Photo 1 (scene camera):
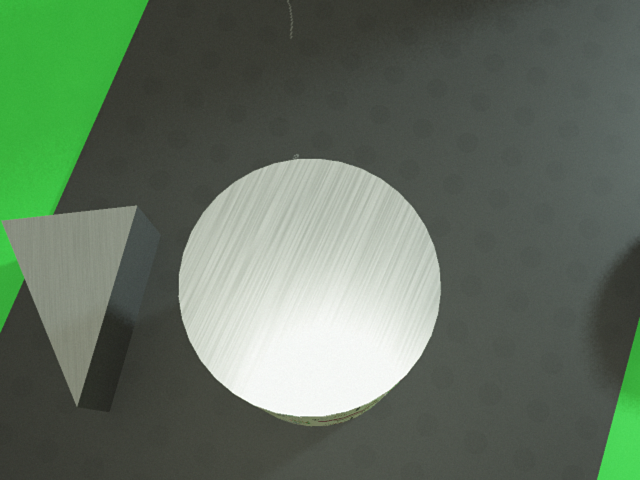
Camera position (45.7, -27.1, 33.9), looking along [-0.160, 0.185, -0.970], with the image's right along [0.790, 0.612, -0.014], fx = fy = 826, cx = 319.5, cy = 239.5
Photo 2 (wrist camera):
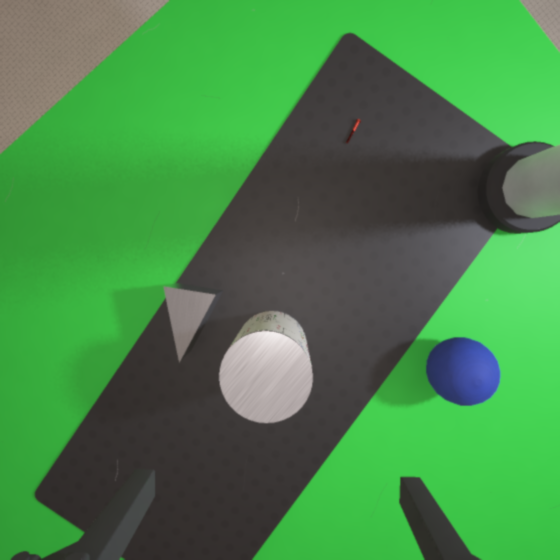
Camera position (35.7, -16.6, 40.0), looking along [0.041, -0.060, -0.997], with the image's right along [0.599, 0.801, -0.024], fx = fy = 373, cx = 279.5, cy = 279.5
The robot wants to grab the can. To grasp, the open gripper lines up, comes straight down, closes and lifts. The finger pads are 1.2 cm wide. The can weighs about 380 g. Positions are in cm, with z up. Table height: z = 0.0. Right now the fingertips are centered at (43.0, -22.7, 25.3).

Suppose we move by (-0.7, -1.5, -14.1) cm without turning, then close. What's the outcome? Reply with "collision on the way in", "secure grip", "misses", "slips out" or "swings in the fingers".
misses

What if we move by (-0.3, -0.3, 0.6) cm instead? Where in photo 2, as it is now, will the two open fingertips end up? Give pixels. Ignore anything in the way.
(138, 489) and (392, 497)

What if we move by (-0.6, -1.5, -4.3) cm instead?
(154, 439) and (344, 444)

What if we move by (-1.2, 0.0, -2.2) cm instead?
(155, 434) and (370, 440)

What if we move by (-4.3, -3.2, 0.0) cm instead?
(29, 445) and (272, 451)

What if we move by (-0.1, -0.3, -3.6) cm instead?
(174, 441) and (372, 446)

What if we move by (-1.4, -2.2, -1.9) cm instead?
(115, 460) and (330, 466)

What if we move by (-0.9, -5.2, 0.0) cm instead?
(45, 536) and (283, 544)

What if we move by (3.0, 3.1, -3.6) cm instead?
(265, 452) and (465, 457)
